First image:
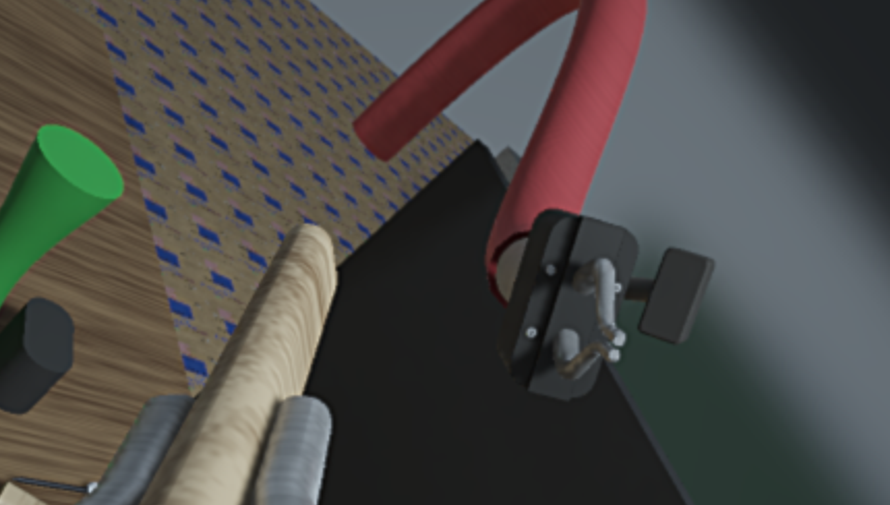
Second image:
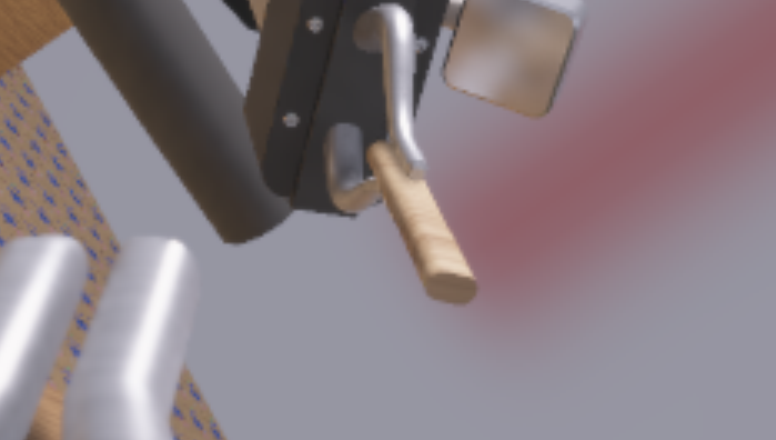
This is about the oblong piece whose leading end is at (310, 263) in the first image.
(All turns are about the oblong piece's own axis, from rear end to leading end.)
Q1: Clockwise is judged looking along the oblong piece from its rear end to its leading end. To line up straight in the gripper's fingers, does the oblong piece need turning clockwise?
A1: yes

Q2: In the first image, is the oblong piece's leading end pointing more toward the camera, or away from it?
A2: away

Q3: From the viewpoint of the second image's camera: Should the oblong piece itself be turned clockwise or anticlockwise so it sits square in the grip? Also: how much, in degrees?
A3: anticlockwise, 4.9°
